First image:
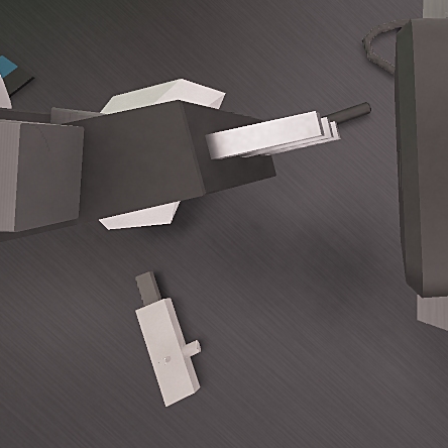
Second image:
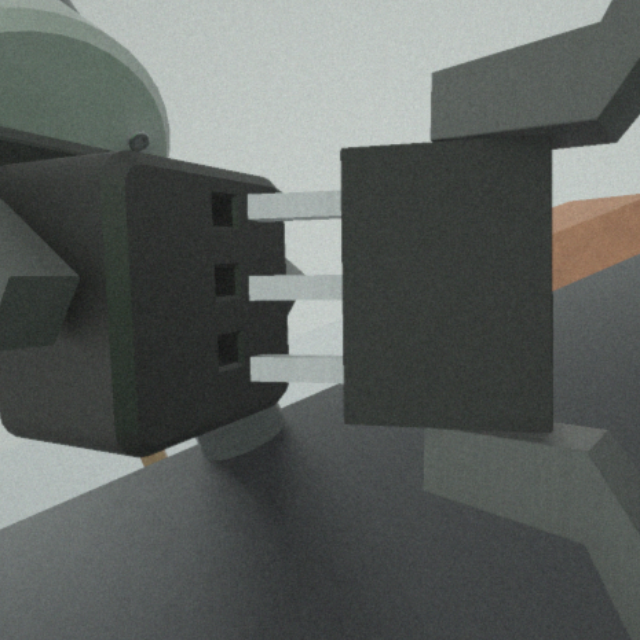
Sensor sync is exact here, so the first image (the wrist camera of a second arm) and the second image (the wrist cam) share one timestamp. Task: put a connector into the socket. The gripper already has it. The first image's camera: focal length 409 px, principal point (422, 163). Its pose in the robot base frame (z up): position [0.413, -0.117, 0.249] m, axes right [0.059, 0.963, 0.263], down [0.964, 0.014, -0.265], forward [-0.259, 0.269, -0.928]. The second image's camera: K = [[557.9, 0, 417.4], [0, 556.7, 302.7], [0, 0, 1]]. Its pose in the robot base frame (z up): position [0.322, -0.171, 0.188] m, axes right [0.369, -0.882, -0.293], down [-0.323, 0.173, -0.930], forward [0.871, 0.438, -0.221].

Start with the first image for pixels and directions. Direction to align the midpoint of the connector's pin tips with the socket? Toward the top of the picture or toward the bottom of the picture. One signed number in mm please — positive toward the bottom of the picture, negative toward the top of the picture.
+8
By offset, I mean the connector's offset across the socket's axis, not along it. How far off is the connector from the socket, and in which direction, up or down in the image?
8 mm up
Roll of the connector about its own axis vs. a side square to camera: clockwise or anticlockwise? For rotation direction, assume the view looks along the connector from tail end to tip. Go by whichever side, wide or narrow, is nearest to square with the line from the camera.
Anticlockwise
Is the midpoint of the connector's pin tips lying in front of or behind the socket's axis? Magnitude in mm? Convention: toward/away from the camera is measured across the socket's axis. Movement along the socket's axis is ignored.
1 mm behind
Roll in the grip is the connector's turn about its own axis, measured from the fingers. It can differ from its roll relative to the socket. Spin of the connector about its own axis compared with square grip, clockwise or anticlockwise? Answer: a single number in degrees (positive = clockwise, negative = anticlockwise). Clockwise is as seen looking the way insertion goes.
0
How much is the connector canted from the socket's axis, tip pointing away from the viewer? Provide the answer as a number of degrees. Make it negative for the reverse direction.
+1
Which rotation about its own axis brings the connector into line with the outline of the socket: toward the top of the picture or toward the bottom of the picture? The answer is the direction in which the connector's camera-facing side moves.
Up
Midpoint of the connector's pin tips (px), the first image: (330, 127)
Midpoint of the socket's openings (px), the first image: (399, 169)
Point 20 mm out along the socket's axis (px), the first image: (286, 173)
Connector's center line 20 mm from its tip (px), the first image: (218, 152)
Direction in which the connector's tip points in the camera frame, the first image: [0.97, -0.23, 0.09]
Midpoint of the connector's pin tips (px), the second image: (255, 288)
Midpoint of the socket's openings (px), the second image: (228, 282)
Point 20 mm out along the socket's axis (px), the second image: (328, 282)
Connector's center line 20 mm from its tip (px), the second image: (383, 286)
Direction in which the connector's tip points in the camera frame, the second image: [-0.98, 0.01, 0.21]
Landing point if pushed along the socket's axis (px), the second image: (193, 287)
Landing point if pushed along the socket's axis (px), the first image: (397, 125)
